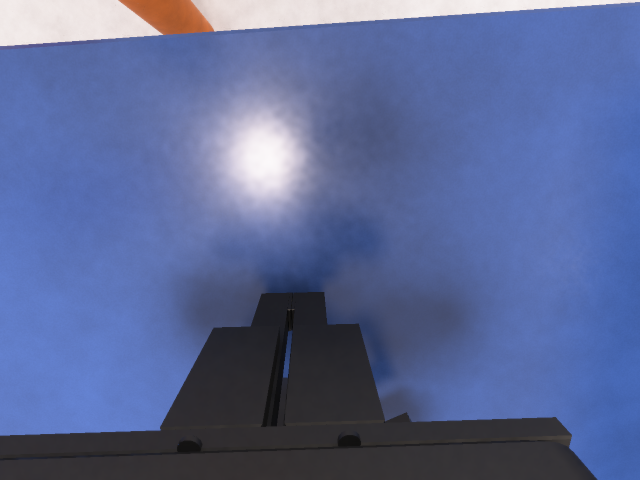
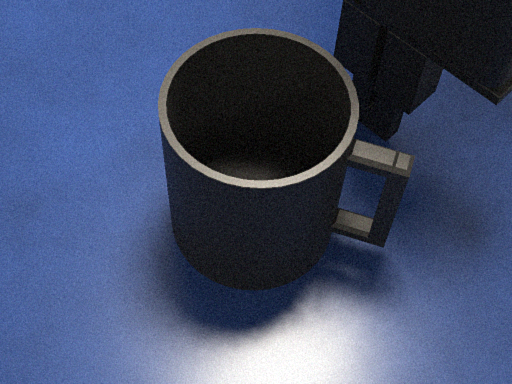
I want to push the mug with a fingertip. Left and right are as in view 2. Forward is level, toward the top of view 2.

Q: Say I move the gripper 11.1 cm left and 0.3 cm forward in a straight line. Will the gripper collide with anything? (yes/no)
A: yes
